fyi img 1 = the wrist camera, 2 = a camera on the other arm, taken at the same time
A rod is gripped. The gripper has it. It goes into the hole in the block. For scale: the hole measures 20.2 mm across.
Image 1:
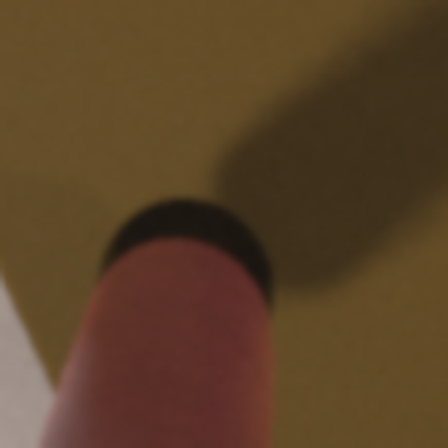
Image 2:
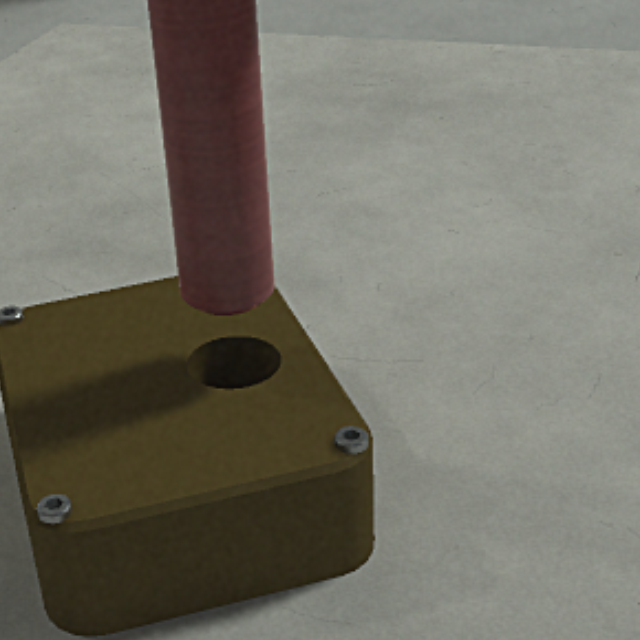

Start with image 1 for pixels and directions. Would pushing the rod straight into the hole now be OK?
Yes. It's lined up and straight, so guide it straight in.
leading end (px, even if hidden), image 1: (178, 334)
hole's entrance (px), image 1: (185, 292)
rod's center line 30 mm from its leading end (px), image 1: (161, 433)
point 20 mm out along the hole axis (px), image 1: (176, 344)
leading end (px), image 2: (227, 295)
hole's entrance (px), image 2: (233, 361)
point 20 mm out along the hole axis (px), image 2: (226, 280)
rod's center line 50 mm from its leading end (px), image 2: (207, 63)
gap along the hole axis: 16.2 mm
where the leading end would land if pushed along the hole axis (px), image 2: (233, 361)
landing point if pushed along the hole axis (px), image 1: (186, 292)
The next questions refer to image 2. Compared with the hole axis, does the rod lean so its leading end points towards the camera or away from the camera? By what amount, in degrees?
0 deg
